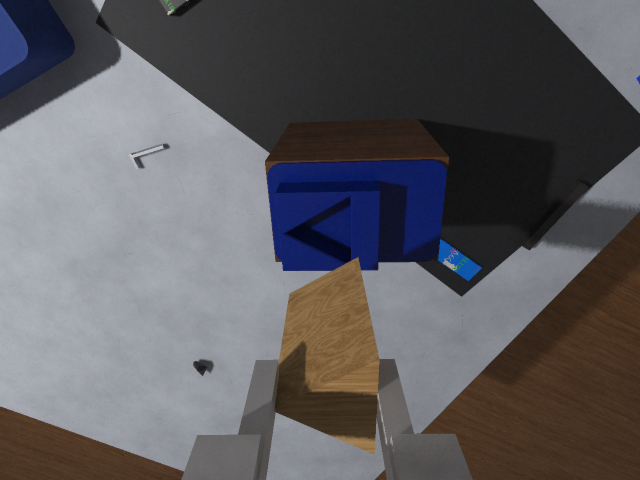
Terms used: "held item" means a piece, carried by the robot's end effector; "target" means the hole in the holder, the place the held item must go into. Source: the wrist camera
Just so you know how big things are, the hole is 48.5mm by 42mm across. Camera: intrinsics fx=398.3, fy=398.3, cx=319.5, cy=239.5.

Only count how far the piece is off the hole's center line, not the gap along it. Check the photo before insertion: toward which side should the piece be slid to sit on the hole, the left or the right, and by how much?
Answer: The left, 6 mm

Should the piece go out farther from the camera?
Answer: No

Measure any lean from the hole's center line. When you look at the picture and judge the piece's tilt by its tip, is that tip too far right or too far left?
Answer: The tip is too far left.

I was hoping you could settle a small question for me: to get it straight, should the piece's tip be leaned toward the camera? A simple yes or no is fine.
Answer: Yes
